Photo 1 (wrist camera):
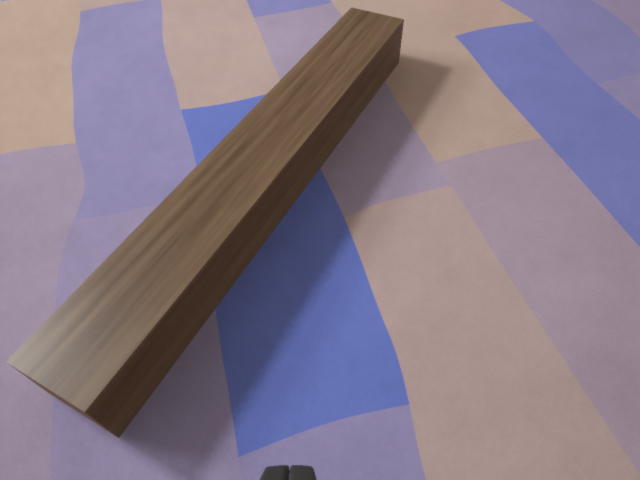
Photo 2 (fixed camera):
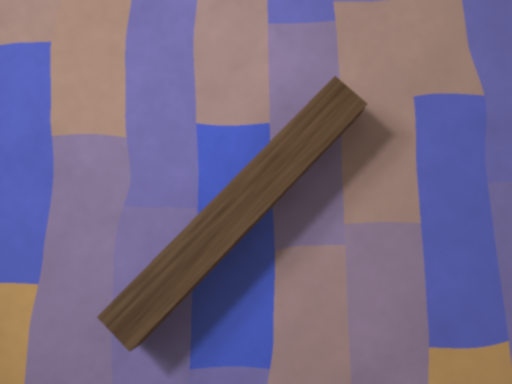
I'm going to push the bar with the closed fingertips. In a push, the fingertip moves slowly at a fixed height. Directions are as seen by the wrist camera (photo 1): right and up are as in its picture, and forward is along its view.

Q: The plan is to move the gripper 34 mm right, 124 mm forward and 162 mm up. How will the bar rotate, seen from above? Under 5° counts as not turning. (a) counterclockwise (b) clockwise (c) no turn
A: a
